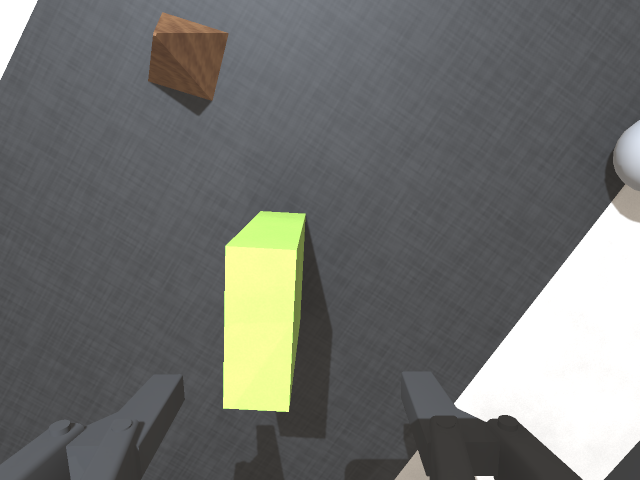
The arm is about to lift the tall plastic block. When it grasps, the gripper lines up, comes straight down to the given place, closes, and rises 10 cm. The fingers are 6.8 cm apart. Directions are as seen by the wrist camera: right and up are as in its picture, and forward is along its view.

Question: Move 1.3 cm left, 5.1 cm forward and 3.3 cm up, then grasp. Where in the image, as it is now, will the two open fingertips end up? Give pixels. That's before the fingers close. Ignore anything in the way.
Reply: (190, 271) and (348, 269)

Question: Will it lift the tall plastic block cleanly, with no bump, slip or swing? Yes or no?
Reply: Yes

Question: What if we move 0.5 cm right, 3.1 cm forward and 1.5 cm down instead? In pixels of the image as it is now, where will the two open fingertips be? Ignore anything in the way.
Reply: (221, 399) and (397, 397)

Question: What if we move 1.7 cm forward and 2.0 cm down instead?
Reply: (198, 427) and (392, 425)

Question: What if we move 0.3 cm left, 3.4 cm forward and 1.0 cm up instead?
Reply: (203, 333) and (377, 330)

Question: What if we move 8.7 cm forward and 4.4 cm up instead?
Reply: (237, 245) and (369, 243)

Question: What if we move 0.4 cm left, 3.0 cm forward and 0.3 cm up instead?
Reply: (196, 354) and (375, 352)

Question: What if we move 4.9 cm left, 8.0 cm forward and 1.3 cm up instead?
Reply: (136, 307) and (273, 306)

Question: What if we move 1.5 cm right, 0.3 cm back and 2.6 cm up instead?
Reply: (228, 304) and (450, 301)
